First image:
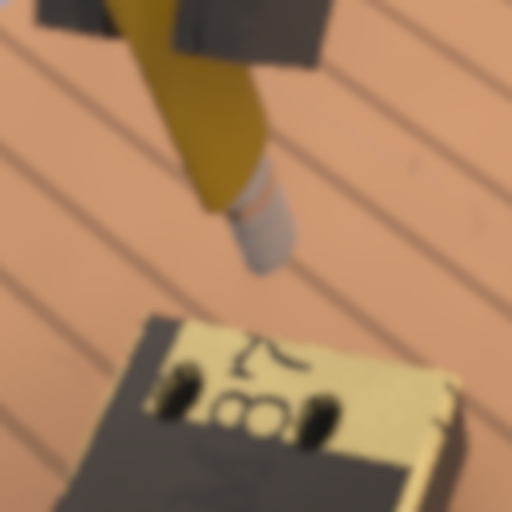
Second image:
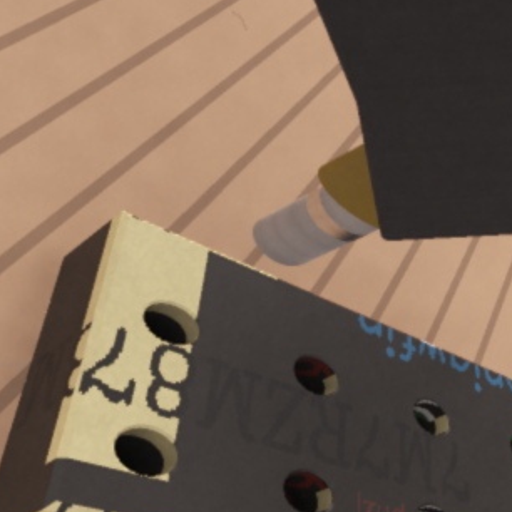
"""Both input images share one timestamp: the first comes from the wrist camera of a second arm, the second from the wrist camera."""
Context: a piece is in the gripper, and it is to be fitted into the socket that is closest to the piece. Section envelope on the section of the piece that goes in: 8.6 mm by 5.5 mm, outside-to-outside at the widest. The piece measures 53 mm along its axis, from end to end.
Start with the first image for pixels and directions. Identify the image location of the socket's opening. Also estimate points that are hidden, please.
(316,419)
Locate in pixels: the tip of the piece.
(271,245)
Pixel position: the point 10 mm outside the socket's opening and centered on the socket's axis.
(303,372)
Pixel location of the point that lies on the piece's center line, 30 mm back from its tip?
(192,59)
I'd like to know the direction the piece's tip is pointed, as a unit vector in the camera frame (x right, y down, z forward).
[0.12, 0.55, 0.82]
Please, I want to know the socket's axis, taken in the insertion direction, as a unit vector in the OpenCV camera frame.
[0.03, 0.58, 0.82]
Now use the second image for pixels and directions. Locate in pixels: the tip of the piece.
(279,242)
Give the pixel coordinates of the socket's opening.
(173,323)
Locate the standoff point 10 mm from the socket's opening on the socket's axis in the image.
(215,296)
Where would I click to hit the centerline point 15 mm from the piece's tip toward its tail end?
(368,199)
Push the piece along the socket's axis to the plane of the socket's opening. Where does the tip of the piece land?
(147,328)
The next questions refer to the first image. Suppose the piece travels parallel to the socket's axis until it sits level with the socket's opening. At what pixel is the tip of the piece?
(310,392)
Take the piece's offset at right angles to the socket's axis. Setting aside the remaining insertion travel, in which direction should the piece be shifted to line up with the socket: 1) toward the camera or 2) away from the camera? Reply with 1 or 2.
1
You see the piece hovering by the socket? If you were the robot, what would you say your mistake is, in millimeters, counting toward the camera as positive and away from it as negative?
-4 mm
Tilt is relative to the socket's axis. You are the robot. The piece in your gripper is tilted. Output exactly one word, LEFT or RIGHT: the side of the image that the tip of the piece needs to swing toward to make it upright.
LEFT
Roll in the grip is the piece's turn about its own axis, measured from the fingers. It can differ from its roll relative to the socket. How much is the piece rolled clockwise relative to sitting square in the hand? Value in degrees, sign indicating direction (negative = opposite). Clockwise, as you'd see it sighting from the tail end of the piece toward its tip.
-1
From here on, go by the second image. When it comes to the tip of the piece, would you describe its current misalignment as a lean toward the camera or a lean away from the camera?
Away
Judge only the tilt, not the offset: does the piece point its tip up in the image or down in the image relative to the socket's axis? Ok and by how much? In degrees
Up, 5°
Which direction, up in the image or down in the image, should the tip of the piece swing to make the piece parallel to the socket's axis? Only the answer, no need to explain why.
Down
